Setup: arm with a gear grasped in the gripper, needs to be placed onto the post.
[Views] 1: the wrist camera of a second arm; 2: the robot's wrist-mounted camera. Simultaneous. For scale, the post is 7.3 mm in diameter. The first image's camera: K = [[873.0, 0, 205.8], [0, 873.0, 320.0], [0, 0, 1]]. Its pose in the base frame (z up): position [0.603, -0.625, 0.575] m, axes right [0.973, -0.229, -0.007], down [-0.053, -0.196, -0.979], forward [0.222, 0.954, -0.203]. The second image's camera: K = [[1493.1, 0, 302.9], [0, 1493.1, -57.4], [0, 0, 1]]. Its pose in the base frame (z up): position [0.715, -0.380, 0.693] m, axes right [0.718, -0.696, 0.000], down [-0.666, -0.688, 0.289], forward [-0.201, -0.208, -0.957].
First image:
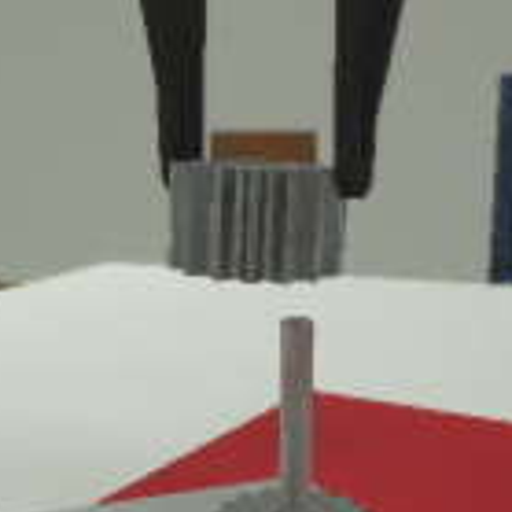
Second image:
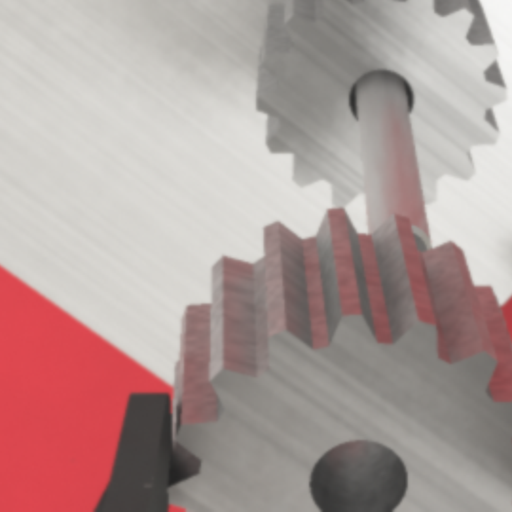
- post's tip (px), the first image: x=297, y=319
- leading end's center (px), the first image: x=254, y=268
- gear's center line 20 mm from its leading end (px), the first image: x=258, y=172
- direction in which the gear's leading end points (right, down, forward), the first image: [-0.03, 0.97, 0.23]
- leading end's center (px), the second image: x=342, y=357
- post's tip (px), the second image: x=401, y=254
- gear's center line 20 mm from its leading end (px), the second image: x=357, y=472
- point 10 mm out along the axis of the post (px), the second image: x=407, y=298
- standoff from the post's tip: 11 mm
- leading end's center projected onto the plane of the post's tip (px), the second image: x=339, y=303
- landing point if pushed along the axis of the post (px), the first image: x=254, y=321
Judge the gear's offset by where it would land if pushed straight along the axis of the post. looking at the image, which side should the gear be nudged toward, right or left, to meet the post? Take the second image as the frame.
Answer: right
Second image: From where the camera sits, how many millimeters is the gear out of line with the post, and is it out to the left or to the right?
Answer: 8 mm, to the left
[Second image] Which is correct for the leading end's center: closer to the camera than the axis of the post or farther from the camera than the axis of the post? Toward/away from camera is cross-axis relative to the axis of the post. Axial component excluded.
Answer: farther
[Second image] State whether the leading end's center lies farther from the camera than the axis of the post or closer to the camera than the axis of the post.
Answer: farther
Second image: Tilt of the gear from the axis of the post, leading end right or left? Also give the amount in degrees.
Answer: left, 3 degrees
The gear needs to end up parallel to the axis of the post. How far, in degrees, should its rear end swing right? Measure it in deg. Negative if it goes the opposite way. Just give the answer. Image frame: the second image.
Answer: -3
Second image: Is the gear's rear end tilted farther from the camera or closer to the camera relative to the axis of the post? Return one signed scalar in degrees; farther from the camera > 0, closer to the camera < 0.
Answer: 0
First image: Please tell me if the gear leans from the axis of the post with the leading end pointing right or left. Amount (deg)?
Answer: left, 3 degrees
